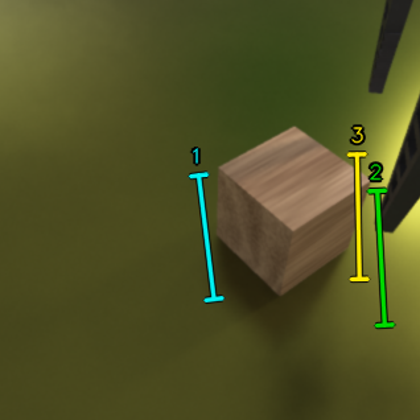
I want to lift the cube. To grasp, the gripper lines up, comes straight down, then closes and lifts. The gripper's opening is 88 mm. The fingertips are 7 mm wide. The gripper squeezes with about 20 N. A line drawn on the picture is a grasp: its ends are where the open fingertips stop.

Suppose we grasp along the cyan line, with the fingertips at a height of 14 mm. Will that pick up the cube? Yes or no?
No
